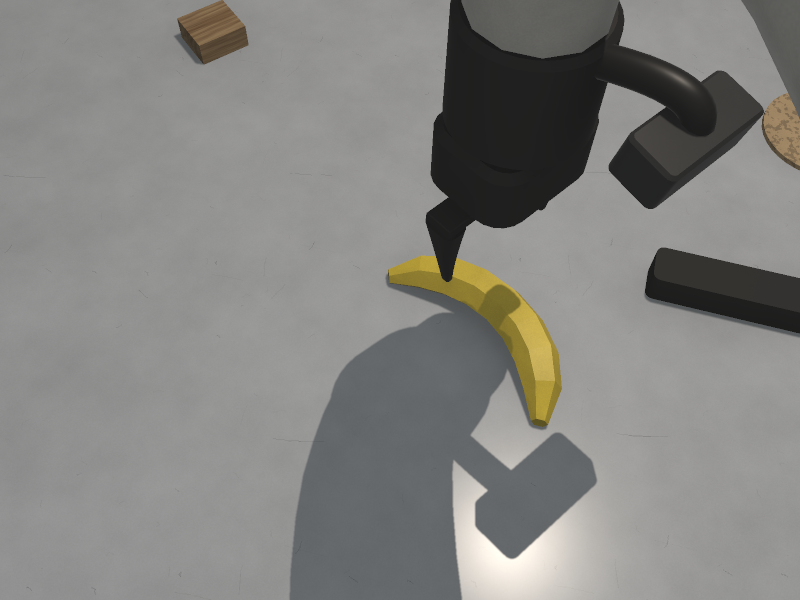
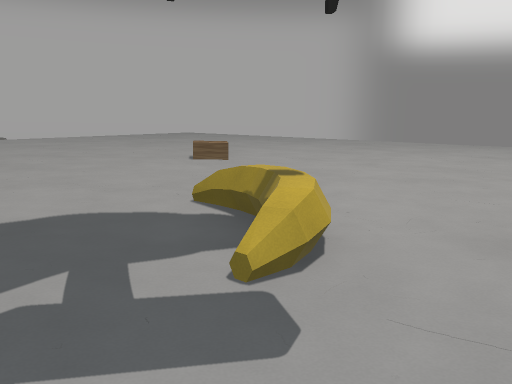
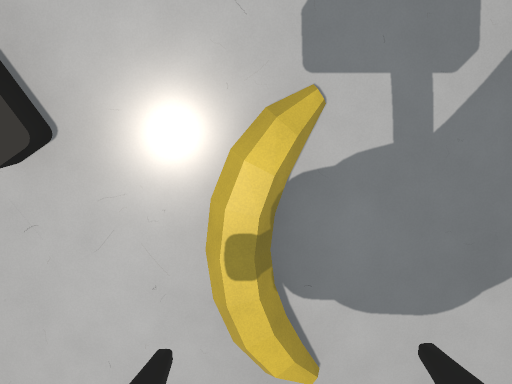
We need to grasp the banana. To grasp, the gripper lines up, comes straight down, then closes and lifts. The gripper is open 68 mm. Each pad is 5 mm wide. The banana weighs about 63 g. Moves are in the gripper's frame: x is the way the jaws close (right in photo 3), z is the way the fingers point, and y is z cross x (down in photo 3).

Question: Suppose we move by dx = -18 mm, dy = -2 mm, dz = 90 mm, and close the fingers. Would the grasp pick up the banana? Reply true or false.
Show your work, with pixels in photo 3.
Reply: Open fingertips: [166, 248] and [312, 245]
Their height above the table: 9 mm
Way in: clear.
The fingers overlap it by 17 mm from their tips.
Width at the pads: 29 mm
Once gripped, the pads press on it head-on.
Weight: about 63 g
Center of mass: [257, 249], 9 mm horizontally from the middle of where it's gripped
The pads can hold that.
Answer: true
